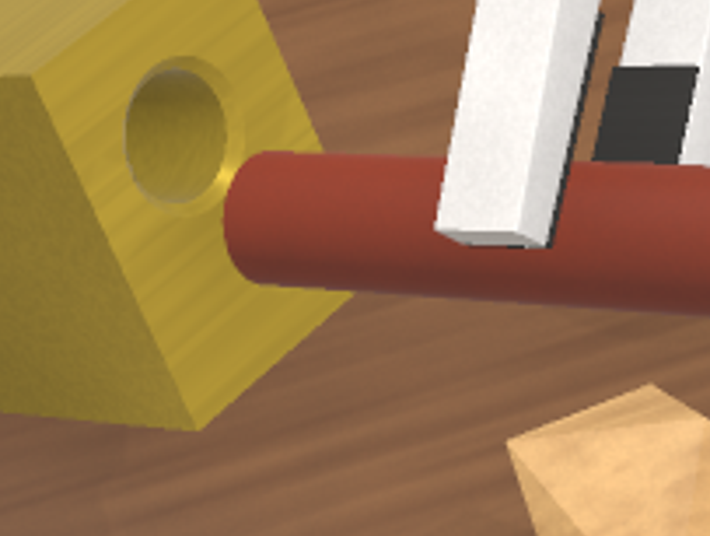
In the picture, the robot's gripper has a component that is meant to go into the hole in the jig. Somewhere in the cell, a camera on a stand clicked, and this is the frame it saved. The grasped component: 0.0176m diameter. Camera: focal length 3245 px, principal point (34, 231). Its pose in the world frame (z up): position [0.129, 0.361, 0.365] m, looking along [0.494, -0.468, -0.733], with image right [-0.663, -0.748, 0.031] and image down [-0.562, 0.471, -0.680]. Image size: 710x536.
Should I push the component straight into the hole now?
No. Tilt the component's rear end 6° closer to the camera, pivoting on its leading end. Move the component 10.7 mm up in the image and 5.0 mm closer to the camera. Then push it straight in.
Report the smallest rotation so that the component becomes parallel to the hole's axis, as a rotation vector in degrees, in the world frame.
[-3, 4, -4]
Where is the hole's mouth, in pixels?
(185, 136)
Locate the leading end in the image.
(267, 218)
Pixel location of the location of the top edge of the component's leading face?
(269, 150)
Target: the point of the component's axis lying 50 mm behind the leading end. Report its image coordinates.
(583, 235)
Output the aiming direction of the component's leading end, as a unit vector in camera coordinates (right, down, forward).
[-0.71, -0.04, 0.71]
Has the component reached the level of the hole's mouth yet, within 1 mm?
No
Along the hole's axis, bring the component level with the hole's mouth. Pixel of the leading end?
(212, 216)
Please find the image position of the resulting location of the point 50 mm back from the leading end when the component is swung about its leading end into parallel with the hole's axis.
(554, 224)
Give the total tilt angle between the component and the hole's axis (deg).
6°
